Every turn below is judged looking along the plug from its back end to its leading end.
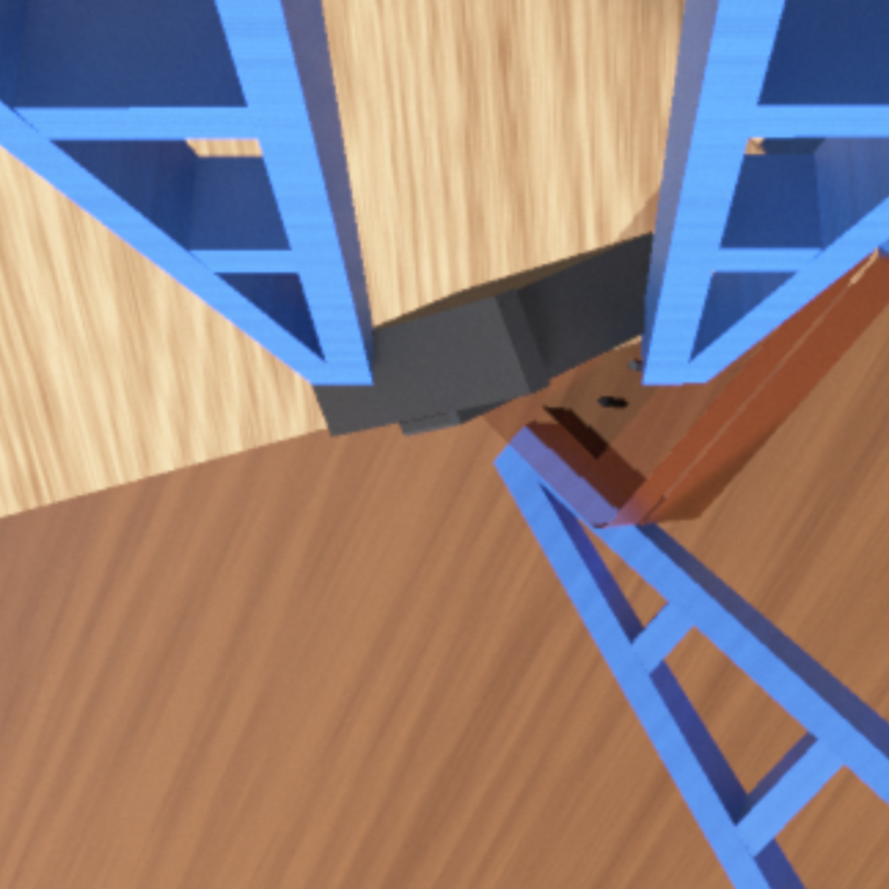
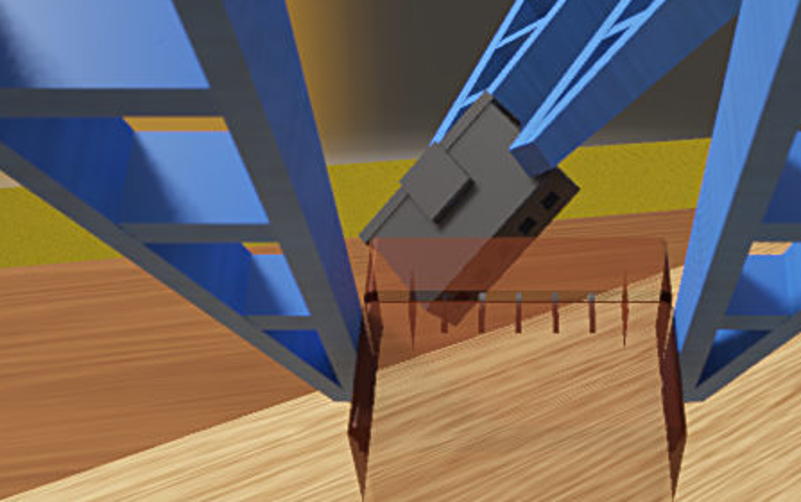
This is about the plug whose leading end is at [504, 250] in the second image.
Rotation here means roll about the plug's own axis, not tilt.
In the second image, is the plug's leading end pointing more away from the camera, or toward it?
Toward
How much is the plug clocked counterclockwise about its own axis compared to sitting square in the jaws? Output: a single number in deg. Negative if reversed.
+29.0
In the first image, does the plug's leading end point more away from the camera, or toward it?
Away
